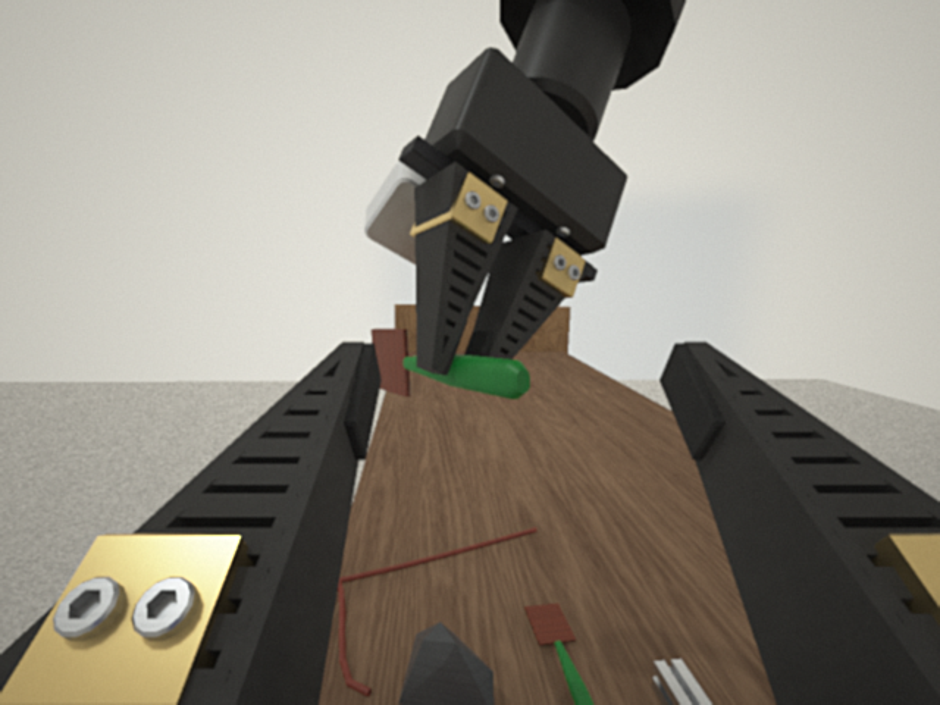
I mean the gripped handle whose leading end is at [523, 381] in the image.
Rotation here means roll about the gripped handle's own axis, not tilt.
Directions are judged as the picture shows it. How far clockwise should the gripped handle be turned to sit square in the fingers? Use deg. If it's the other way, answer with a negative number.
27
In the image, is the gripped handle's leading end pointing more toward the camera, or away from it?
Toward
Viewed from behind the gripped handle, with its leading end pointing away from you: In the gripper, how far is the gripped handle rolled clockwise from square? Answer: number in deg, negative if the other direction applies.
27
